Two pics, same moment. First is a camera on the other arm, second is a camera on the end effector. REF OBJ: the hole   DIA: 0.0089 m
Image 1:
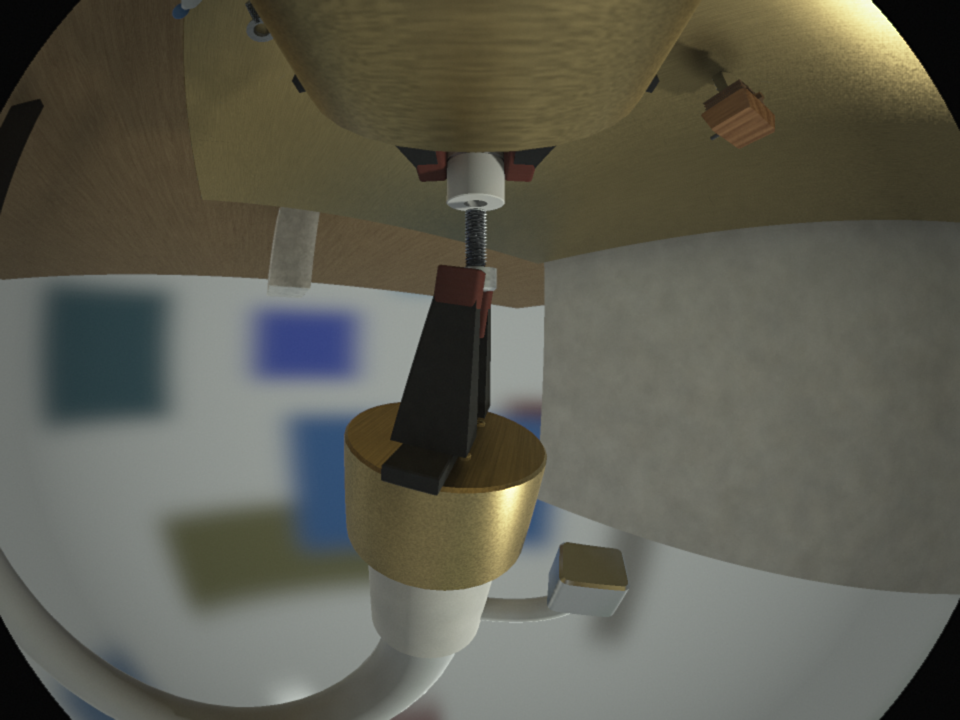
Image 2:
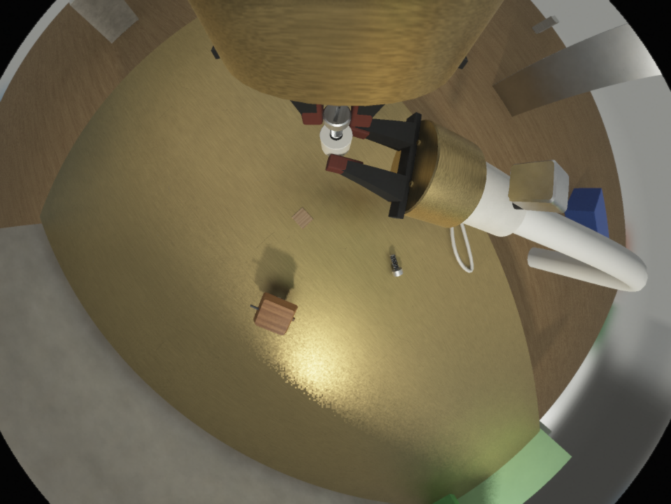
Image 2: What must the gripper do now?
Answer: It's lined up and straight, so guide it straight in.
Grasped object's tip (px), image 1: (475, 210)
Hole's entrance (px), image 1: (475, 203)
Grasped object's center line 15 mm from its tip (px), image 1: (475, 249)
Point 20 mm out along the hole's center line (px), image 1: (475, 255)
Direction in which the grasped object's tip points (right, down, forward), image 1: [0.00, -0.99, -0.17]
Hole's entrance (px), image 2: (336, 134)
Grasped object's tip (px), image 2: (336, 132)
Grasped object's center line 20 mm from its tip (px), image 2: (336, 120)
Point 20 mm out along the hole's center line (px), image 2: (336, 122)
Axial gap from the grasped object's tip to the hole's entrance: 3 mm
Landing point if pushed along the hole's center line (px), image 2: (336, 134)
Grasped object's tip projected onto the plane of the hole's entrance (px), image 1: (475, 203)
